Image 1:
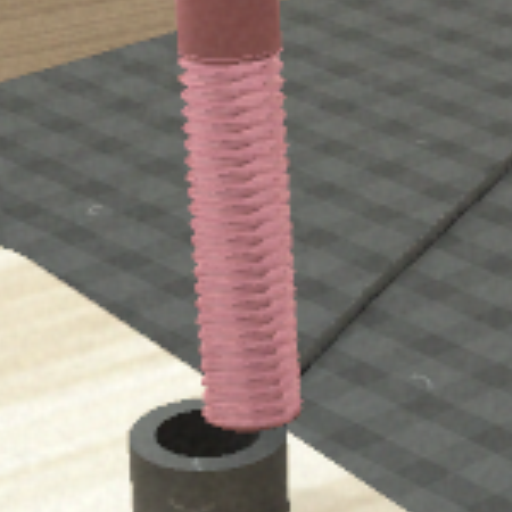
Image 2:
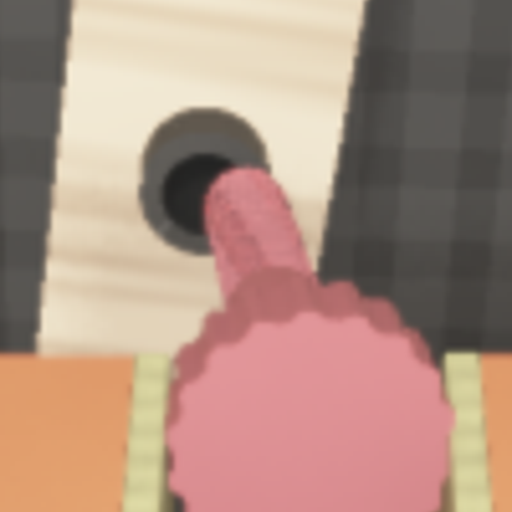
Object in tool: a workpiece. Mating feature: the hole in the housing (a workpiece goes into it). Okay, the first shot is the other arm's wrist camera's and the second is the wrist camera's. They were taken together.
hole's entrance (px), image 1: (207, 432)
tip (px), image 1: (252, 414)
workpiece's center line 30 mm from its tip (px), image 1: (229, 42)
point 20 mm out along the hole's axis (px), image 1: (197, 197)
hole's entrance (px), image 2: (205, 195)
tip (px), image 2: (246, 207)
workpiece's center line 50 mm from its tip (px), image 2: (302, 410)
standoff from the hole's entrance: 0.6 mm
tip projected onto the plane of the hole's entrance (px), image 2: (246, 205)
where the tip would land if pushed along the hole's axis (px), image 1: (253, 421)
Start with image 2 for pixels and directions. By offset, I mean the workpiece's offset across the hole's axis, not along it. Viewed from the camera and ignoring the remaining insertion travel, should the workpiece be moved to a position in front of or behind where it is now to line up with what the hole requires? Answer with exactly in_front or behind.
in_front
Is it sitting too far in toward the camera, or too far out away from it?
Too far out away from it
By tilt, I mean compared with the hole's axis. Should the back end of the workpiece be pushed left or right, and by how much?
Left, 3°
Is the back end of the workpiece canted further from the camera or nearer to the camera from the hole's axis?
nearer
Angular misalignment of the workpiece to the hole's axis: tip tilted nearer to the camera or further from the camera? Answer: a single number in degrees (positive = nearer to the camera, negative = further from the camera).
-6
